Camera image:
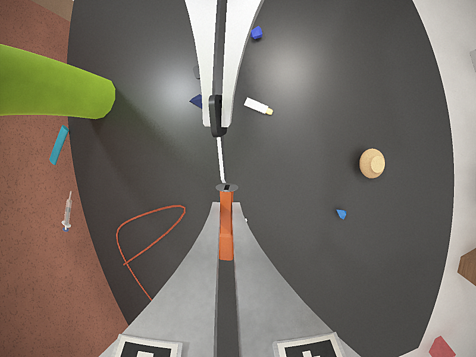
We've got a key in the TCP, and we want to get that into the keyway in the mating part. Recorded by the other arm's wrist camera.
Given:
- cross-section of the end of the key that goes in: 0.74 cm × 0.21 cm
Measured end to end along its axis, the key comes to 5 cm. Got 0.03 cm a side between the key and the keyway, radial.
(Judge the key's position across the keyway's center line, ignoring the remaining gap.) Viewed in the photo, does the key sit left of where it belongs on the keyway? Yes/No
Yes
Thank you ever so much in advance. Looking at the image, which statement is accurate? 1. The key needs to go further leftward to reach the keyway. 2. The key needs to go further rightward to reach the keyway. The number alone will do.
2
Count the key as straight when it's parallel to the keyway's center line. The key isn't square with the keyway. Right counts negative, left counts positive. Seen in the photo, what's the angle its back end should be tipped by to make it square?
-5°
